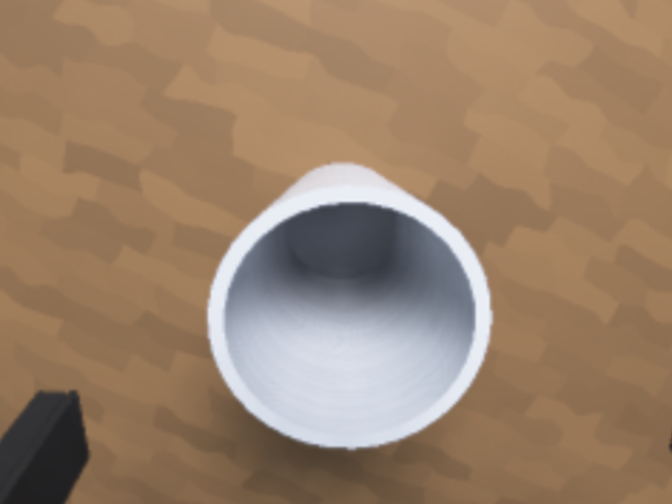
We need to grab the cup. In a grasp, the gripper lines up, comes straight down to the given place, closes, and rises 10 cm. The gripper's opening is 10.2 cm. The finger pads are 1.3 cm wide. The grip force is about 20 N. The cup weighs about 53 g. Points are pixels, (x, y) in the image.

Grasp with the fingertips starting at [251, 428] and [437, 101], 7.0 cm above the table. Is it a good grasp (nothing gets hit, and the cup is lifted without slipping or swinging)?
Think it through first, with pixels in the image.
Way in: clear.
The fingers overlap it by 2.4 cm from their tips.
Width at the pads: 6.3 cm
Once gripped, the pads press on it head-on.
Weight: about 53 g
Center of mass: [345, 263], 0.5 cm horizontally from the middle of where it's gripped
The pads can hold that.
Answer: Yes.
